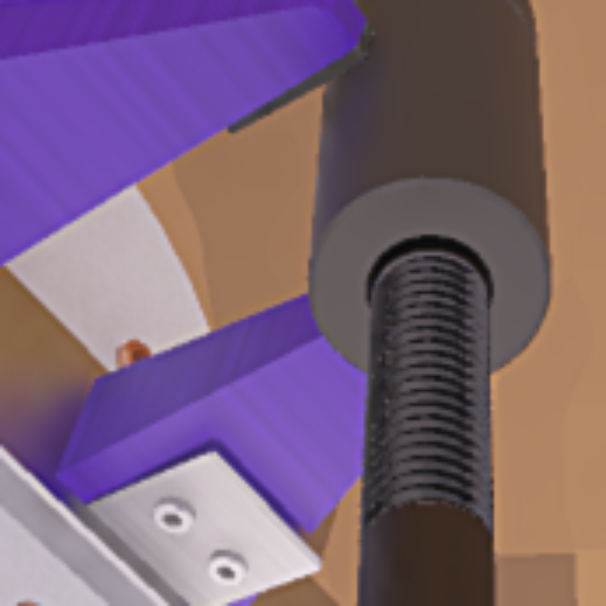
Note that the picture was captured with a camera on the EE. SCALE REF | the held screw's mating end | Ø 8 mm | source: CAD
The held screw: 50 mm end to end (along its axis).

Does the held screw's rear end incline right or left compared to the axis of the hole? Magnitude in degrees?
0 degrees
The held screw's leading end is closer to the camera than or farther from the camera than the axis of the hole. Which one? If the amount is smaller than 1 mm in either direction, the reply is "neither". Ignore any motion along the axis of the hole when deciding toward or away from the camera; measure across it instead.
closer
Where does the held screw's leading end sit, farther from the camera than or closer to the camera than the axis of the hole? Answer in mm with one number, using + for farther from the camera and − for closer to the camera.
-6
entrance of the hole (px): [429, 291]
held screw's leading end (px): [429, 299]
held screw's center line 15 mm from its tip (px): [427, 439]
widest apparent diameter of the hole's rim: 128 px
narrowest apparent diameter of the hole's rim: 110 px
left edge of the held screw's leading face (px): [371, 298]
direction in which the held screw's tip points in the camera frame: [0.03, -0.74, 0.67]
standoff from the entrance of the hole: 10 mm
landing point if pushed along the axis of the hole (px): [430, 213]
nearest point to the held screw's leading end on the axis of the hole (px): [428, 378]
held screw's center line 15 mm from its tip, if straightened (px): [427, 439]
